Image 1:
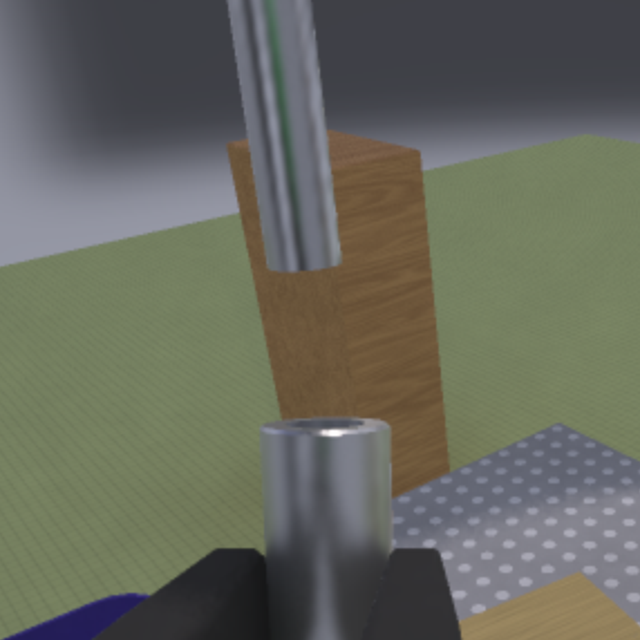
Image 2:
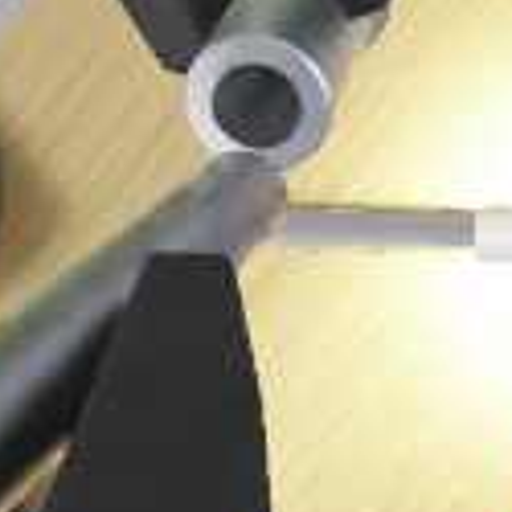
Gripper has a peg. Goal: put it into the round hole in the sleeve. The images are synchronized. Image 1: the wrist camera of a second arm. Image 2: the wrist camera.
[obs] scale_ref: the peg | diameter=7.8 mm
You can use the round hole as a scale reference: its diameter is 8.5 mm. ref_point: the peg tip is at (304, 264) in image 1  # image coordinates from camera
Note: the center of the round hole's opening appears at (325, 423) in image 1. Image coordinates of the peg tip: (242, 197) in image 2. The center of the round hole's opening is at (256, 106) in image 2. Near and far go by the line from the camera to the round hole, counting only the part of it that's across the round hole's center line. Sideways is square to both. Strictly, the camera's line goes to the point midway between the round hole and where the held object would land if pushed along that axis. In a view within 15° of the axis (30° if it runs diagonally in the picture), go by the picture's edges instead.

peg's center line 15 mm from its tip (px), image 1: (284, 111)
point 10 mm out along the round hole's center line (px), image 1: (321, 329)
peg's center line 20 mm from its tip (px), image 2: (167, 263)
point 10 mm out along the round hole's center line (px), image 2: (232, 153)
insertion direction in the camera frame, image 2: [0.13, -0.42, 0.90]
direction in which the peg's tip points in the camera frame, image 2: [0.18, -0.20, 0.96]
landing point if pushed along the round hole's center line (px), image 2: (281, 114)
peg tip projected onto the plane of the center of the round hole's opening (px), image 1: (311, 422)
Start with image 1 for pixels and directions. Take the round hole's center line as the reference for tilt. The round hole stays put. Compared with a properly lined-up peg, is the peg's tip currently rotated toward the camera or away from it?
The tip is rotated 12.2° away from the camera.
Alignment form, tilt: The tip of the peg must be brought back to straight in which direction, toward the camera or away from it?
The tip must be brought back 12.2° toward the camera.
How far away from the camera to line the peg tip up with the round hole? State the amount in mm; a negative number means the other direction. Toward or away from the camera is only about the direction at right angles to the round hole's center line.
-1.8
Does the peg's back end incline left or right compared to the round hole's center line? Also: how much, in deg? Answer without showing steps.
5.2° left
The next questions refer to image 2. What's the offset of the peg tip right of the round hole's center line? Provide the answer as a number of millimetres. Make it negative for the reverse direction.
+2.3
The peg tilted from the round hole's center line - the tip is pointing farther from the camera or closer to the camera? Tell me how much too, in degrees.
10.6° farther
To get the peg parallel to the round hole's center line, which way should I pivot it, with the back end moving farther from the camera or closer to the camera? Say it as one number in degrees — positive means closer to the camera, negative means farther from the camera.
-10.6
